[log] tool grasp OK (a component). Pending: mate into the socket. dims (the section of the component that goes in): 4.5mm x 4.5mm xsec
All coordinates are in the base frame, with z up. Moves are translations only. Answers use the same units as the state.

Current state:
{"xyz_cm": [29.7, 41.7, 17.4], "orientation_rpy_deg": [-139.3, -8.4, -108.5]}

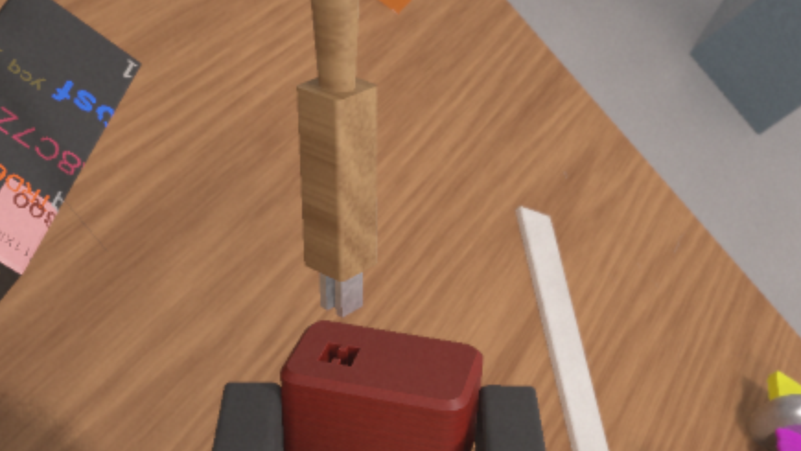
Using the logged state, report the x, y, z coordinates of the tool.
[29.7, 41.7, 17.4]
